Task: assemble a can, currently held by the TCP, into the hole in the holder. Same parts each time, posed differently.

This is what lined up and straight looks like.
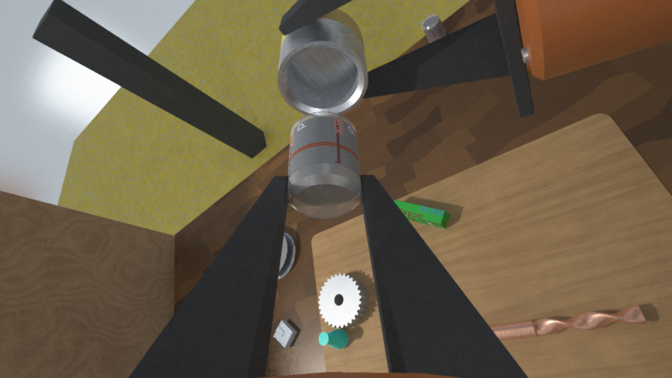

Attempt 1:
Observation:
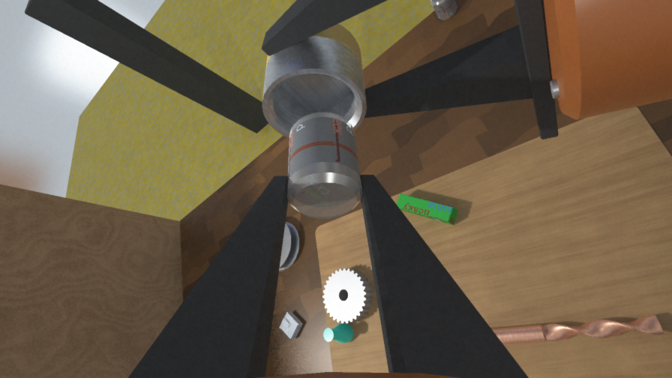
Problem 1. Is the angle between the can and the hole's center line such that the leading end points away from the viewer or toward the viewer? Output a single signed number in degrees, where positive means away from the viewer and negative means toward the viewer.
7
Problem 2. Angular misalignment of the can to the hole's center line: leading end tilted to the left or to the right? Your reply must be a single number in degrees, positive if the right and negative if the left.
-1
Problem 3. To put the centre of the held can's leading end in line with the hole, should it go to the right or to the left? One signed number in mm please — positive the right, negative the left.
-3
